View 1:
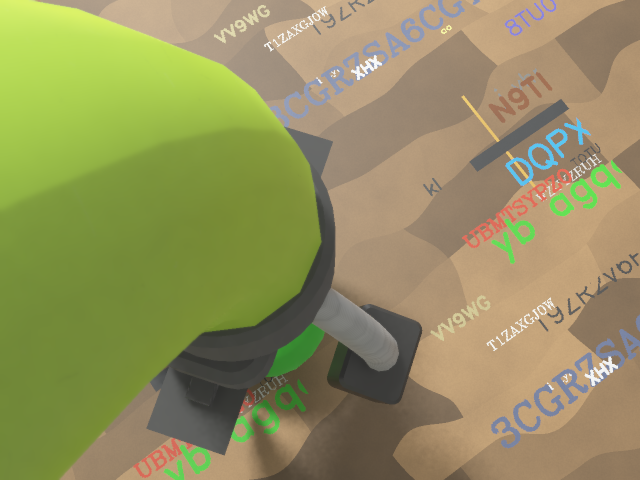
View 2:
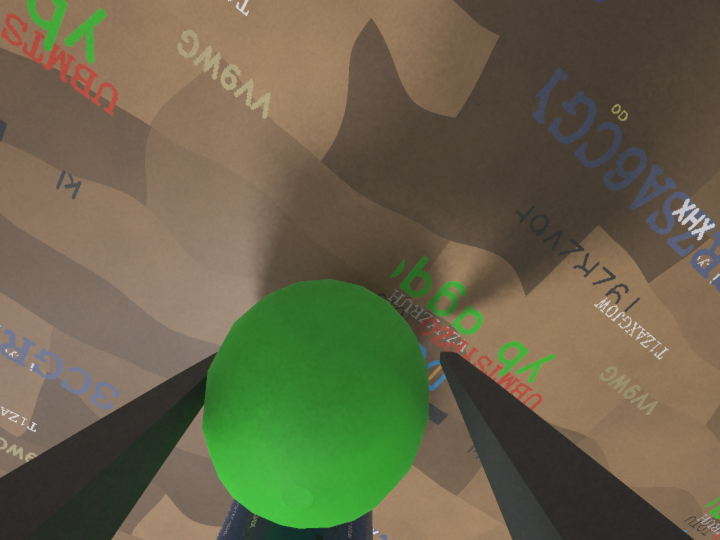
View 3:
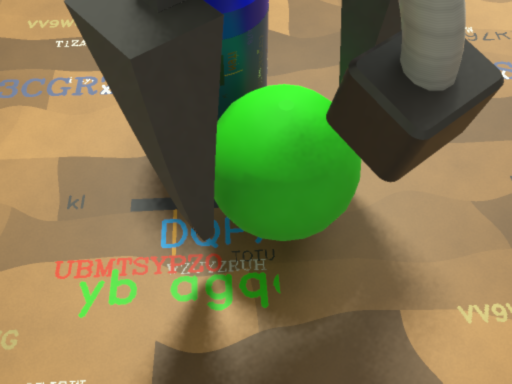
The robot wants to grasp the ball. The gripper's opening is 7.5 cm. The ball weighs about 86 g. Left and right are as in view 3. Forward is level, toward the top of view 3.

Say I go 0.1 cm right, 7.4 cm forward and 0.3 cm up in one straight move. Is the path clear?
No.
